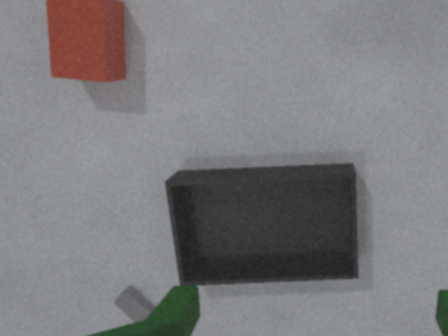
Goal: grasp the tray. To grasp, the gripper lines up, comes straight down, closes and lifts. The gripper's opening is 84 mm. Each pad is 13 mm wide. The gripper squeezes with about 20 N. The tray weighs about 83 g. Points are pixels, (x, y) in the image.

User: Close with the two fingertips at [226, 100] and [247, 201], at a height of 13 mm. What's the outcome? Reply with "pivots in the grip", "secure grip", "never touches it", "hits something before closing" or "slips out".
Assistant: secure grip
